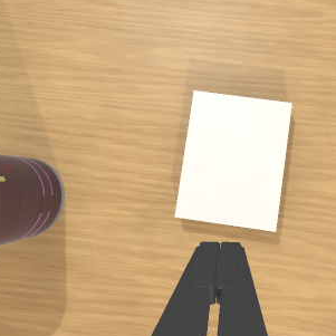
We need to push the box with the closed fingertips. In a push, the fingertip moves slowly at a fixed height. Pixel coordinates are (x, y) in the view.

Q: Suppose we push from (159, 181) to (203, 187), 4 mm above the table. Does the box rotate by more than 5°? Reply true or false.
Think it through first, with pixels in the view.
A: In the view, it goes mostly right.
The center of mass is at (234, 160).
The push's line passes below the center of mass.
Pushing right, below the center of mass, turns it counterclockwise.
Answer: true
